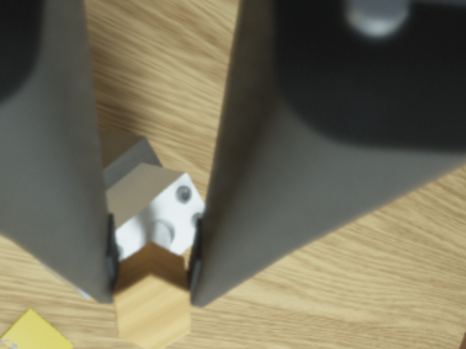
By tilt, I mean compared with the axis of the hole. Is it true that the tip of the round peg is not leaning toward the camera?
Yes
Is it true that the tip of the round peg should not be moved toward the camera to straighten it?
No
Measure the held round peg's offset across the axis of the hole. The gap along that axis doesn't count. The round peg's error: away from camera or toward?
Toward the camera.
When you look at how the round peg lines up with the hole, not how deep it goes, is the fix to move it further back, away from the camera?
Yes
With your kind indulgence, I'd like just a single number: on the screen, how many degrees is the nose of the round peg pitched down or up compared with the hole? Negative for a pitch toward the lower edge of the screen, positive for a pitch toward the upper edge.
+13.1°
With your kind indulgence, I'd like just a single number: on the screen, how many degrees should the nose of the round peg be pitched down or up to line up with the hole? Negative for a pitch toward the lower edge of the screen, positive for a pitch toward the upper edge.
-13.1°
